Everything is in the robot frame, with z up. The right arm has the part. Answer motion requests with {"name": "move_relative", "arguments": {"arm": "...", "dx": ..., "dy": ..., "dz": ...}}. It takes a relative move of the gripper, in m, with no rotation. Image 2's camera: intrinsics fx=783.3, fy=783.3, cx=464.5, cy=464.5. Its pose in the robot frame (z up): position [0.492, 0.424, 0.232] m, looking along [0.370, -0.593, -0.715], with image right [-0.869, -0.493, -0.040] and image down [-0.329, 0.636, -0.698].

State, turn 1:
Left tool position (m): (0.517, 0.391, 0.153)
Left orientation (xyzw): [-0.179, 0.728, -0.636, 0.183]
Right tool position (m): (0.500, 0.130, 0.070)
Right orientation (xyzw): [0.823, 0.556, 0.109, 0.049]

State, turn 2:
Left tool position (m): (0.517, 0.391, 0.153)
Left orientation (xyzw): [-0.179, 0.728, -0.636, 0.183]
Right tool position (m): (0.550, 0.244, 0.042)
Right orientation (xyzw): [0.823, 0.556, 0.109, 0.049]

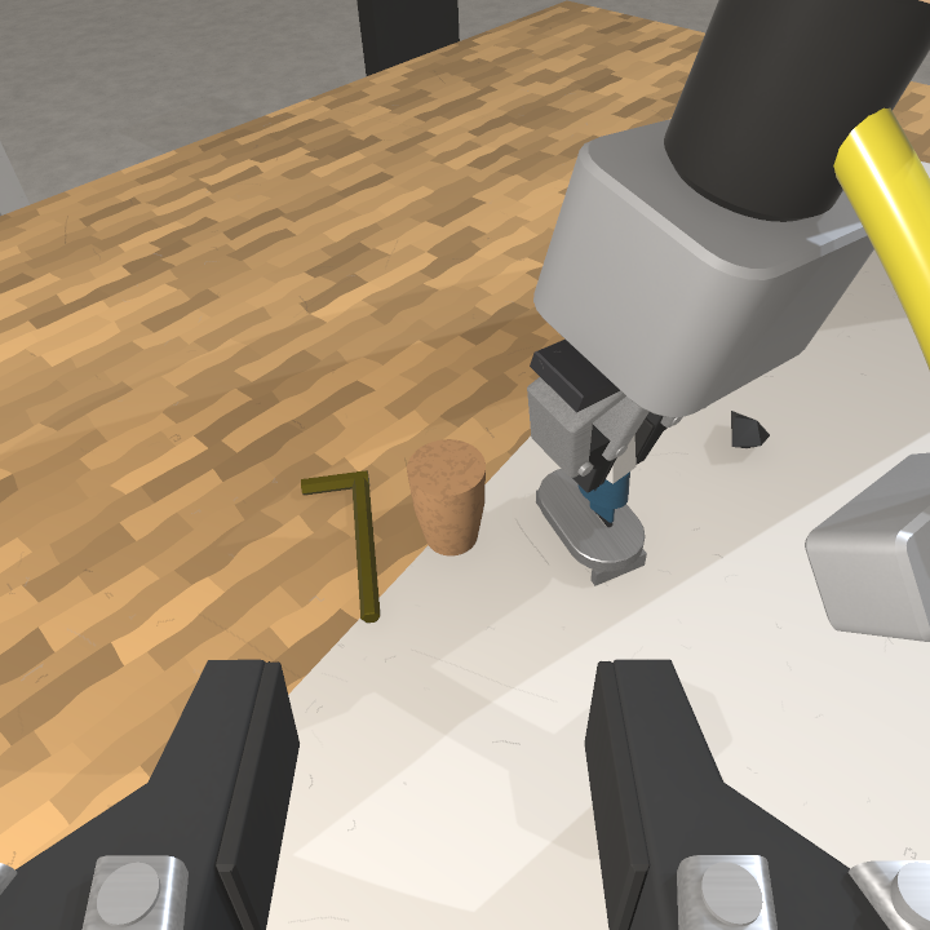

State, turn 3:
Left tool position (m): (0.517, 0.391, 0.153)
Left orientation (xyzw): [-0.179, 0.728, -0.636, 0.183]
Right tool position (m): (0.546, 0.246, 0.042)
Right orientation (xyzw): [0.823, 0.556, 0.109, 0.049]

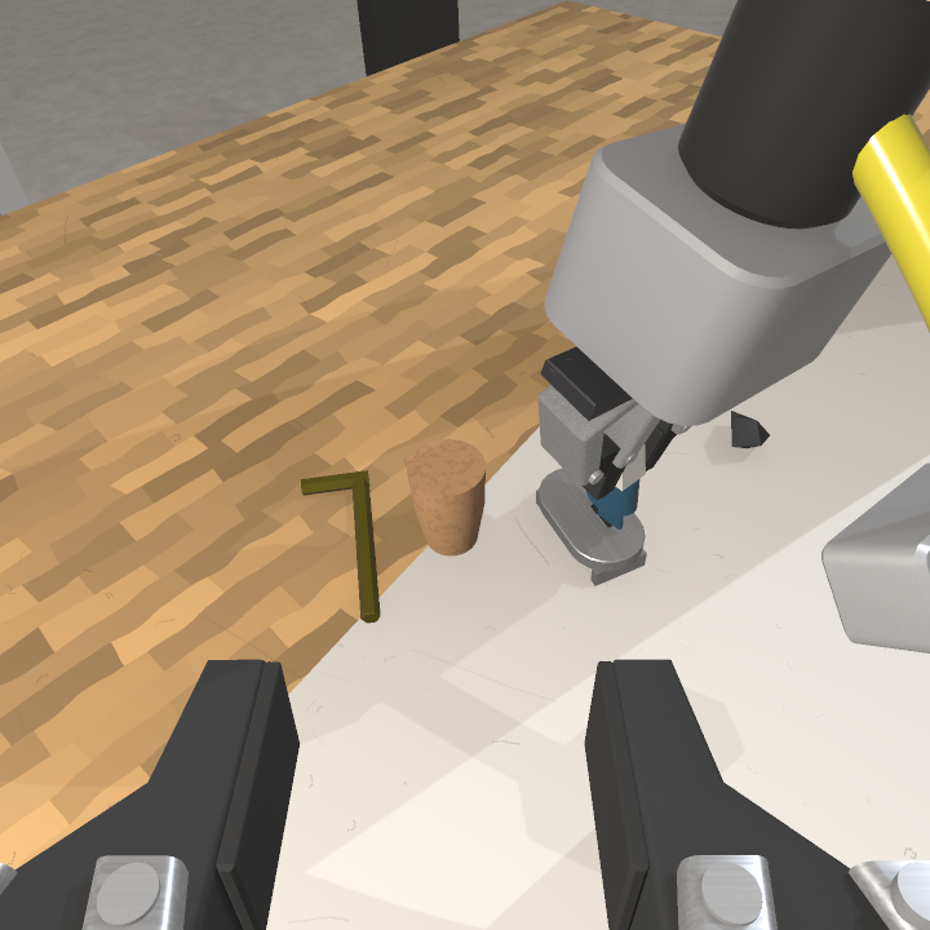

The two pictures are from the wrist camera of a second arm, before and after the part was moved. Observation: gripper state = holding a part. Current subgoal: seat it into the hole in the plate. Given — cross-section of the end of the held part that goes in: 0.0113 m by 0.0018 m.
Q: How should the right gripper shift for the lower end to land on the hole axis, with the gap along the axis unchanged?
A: {"name": "move_relative", "arguments": {"arm": "right", "dx": 0.004, "dy": -0.003, "dz": 0.000}}

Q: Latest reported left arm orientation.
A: [-0.179, 0.728, -0.636, 0.183]

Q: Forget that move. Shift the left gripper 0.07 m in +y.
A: {"name": "move_relative", "arguments": {"arm": "left", "dx": 0.000, "dy": 0.070, "dz": 0.000}}

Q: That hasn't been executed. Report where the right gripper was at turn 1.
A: (0.500, 0.130, 0.070)
